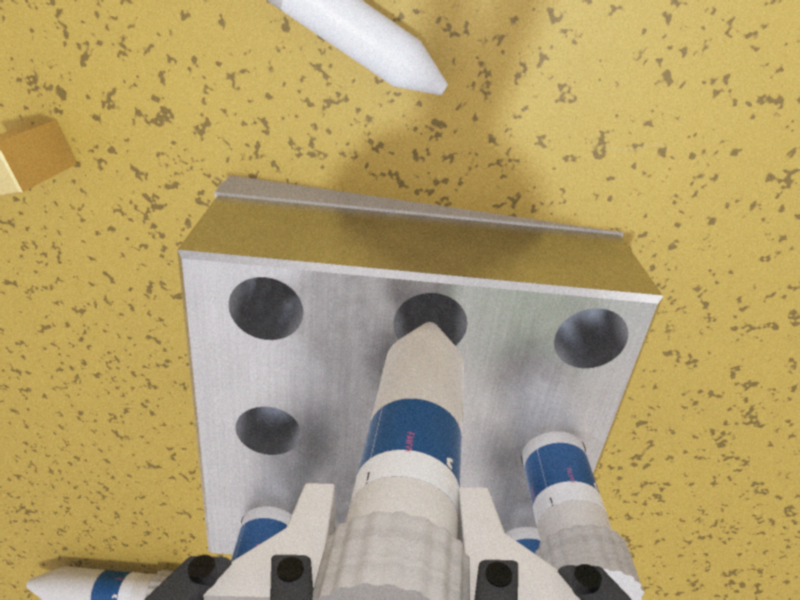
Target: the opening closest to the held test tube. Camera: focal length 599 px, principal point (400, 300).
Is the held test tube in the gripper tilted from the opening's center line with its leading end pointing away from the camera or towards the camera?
away

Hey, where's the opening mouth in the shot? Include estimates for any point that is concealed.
(430, 324)

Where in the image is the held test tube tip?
(429, 329)

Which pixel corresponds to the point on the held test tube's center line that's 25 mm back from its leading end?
(423, 377)

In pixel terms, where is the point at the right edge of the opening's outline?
(467, 322)

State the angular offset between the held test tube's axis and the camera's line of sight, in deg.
31

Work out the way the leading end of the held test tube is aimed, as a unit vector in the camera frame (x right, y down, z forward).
[0.12, -0.47, 0.87]

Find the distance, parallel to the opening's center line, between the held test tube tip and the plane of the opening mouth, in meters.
0.0022 m

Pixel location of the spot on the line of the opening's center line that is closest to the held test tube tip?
(430, 328)

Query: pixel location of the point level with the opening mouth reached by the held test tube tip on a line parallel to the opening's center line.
(429, 325)

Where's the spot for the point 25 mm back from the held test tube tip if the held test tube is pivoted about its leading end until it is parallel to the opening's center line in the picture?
(432, 381)
